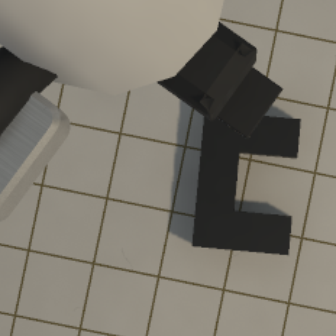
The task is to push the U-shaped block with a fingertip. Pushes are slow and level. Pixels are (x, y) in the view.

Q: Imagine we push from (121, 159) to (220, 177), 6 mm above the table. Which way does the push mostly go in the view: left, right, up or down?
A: right

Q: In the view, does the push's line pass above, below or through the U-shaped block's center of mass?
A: Through it

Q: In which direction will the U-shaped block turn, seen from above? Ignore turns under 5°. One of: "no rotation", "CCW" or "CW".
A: no rotation
